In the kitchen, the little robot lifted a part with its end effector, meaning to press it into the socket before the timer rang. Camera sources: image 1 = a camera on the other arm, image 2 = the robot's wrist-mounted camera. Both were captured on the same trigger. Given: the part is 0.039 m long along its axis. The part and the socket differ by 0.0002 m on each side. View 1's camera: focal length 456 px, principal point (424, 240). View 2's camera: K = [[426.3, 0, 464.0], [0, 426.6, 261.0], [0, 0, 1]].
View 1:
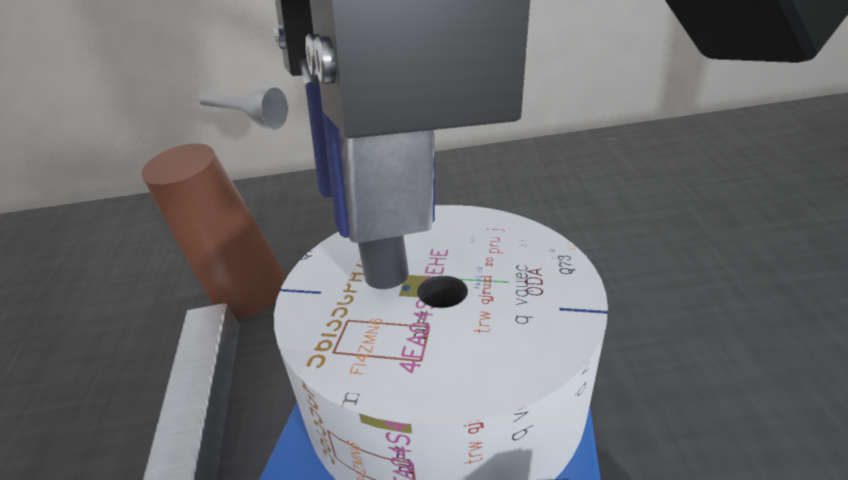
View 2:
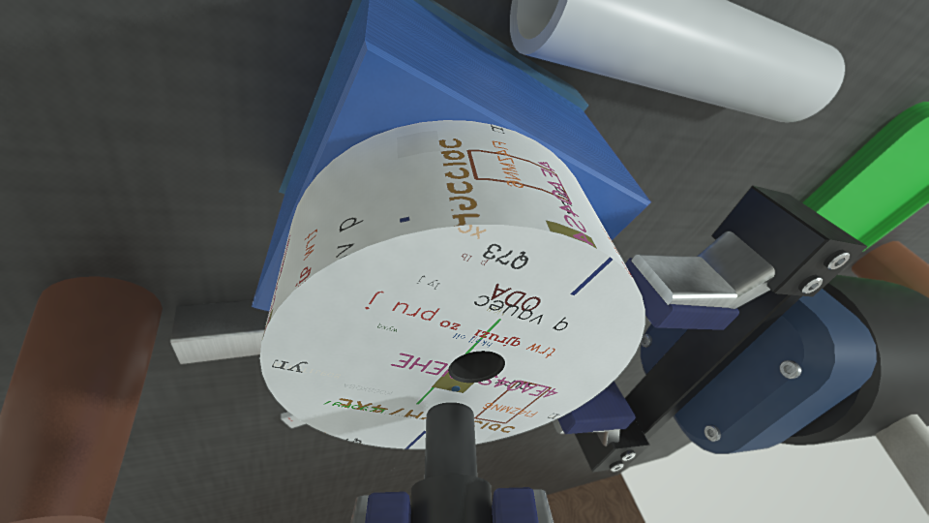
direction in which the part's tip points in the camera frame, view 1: [0.10, 0.87, 0.47]
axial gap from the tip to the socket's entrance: 3.9 mm
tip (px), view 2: (450, 413)
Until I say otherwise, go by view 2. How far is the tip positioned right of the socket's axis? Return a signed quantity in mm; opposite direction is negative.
-7.5
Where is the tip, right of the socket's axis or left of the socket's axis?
left
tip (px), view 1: (387, 277)
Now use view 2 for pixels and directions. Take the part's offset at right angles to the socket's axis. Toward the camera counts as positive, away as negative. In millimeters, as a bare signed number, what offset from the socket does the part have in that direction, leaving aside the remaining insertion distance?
-11.5
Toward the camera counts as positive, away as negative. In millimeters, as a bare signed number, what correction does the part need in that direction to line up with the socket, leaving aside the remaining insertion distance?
11.5
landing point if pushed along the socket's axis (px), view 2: (448, 397)
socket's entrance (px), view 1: (442, 291)
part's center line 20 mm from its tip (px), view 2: (451, 508)
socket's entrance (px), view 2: (476, 367)
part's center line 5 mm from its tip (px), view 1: (384, 260)
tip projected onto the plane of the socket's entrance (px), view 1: (388, 289)
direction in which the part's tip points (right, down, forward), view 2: [-0.04, -0.70, 0.71]
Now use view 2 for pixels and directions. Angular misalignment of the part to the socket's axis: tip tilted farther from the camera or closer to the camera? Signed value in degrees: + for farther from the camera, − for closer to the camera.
0
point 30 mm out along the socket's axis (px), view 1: (436, 182)
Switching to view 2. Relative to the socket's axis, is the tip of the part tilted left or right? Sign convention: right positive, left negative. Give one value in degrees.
5
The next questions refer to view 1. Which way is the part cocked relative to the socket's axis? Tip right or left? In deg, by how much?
right, 2°
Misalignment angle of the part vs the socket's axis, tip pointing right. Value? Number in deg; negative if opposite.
2
